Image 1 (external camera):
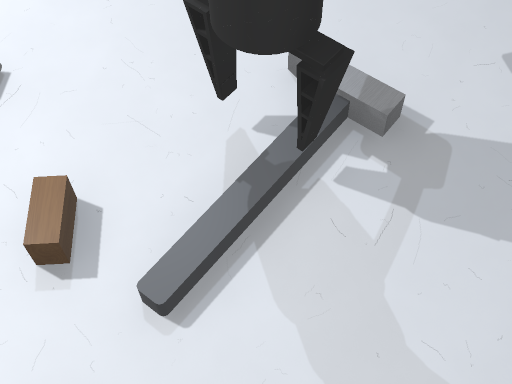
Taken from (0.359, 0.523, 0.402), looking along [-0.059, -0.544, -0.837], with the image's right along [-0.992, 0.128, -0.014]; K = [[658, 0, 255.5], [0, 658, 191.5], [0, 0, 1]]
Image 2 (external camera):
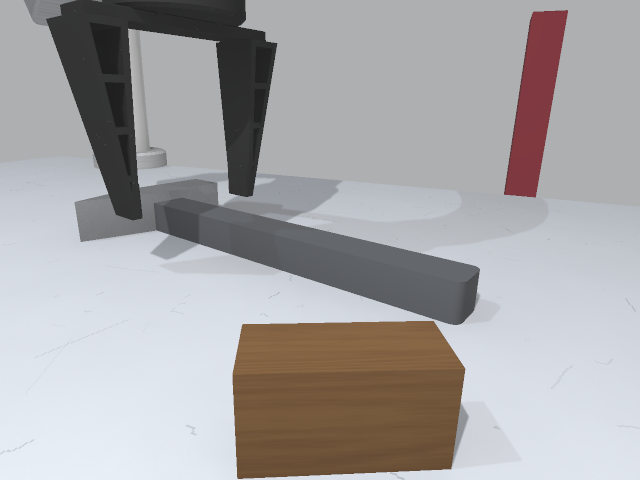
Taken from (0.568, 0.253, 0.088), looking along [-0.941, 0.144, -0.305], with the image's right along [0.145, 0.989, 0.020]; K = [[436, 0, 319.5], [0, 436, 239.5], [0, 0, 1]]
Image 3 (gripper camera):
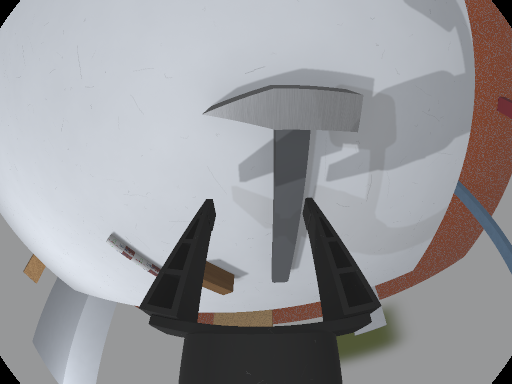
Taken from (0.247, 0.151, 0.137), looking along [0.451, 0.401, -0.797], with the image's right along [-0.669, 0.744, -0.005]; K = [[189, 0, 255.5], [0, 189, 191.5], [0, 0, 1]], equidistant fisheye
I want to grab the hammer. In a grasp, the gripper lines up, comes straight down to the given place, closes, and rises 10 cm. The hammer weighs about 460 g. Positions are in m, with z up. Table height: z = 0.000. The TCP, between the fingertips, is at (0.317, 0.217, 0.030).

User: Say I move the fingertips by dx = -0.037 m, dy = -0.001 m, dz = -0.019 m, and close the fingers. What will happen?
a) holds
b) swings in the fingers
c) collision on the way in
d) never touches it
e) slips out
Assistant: a

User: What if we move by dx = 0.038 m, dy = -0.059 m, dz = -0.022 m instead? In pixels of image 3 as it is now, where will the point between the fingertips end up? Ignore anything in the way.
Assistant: (179, 178)
